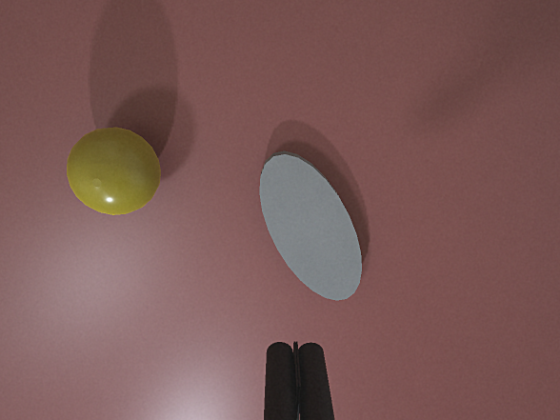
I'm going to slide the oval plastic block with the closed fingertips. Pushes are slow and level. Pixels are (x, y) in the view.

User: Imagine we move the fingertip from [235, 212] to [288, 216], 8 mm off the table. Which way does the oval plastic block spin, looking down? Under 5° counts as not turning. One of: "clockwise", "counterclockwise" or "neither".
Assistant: clockwise
